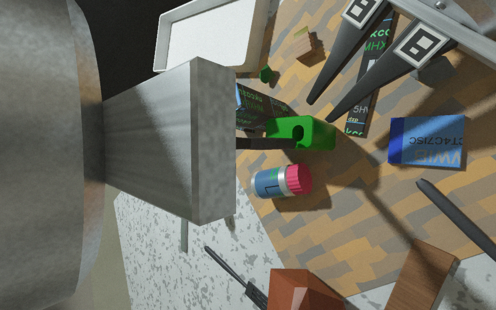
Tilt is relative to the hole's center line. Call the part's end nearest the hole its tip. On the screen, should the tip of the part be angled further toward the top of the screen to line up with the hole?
No

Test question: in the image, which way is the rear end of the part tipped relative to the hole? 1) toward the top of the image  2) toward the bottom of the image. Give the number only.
2

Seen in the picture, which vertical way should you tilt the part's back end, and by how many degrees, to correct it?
Up, 4°

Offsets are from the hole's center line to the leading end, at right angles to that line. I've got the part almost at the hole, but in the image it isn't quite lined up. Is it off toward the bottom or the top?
bottom

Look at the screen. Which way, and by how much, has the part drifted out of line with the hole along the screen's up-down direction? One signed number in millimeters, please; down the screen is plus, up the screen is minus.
+8.5 mm
